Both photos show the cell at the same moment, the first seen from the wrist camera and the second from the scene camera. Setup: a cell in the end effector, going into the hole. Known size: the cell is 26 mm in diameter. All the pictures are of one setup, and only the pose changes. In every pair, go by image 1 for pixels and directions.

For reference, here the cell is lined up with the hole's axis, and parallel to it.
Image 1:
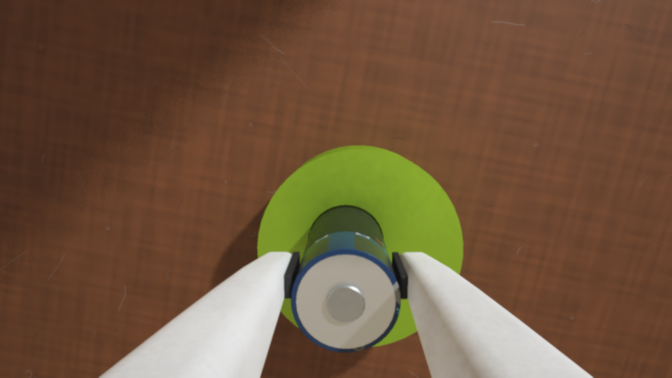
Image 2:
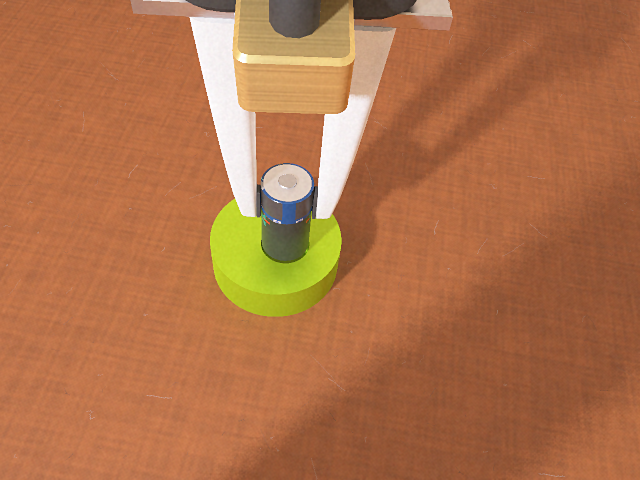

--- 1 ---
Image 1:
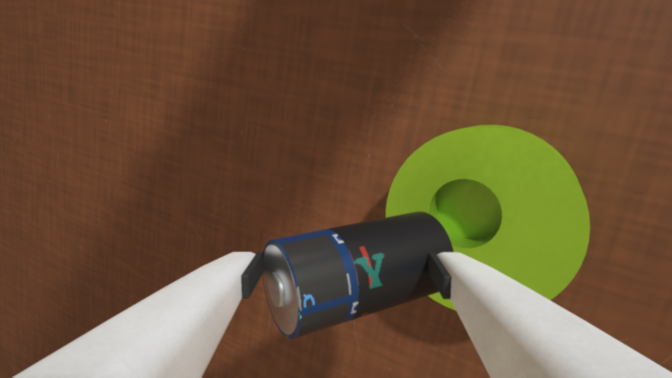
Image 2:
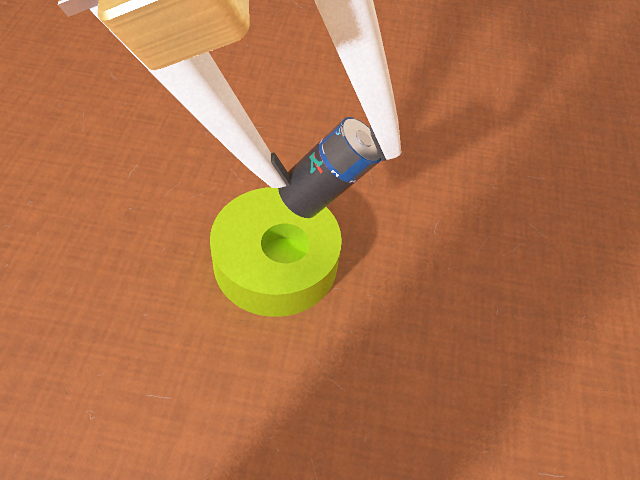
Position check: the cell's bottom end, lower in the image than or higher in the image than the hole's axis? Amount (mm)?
5.4 mm lower

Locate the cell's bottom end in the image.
[425, 251]

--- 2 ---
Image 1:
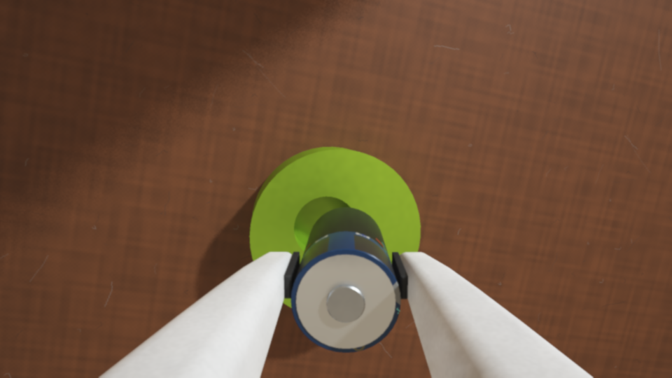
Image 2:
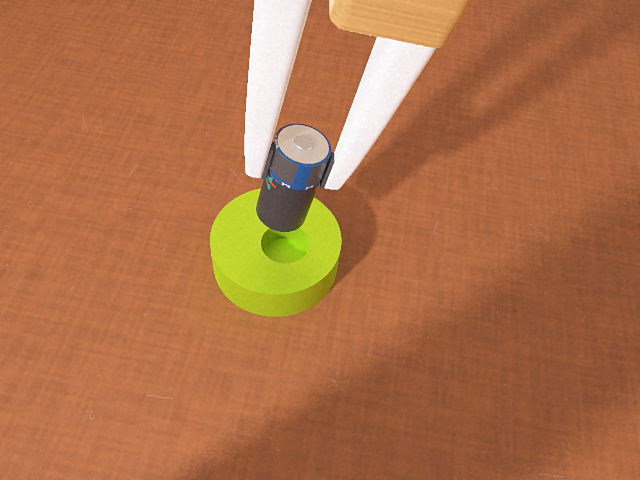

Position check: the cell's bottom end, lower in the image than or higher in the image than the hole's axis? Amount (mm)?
1.5 mm higher

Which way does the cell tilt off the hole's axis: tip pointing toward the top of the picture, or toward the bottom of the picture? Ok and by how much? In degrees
1 degree up

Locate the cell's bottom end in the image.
[345, 243]

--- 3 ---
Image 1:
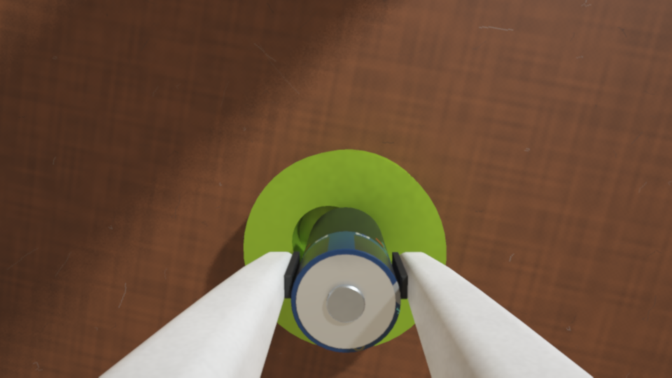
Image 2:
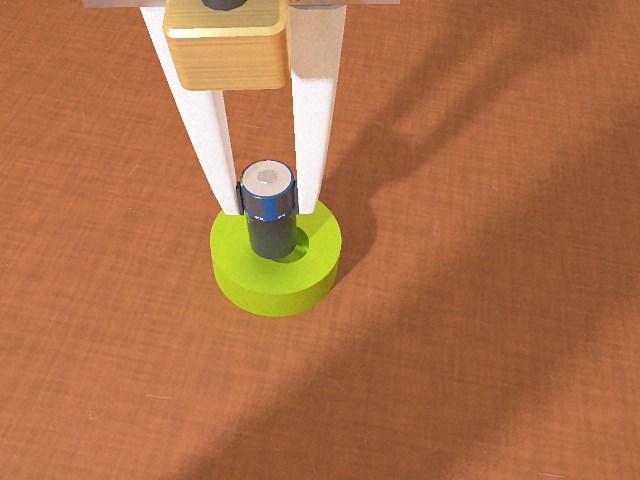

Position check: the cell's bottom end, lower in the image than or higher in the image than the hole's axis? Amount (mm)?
0.7 mm higher

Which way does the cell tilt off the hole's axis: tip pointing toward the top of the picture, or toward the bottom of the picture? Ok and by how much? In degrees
2 degrees up

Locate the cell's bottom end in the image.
[345, 243]

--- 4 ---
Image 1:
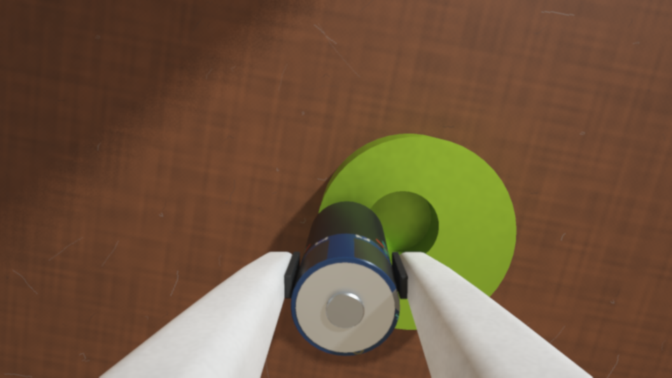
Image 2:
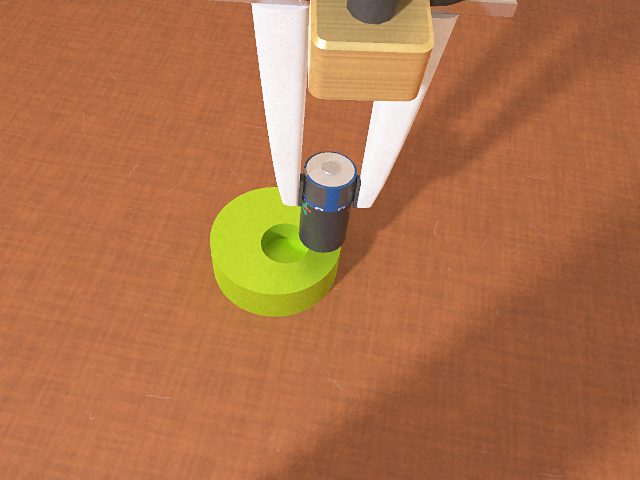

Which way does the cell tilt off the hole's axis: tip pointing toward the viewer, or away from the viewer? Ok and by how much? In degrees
3 degrees toward

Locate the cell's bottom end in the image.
[346, 236]
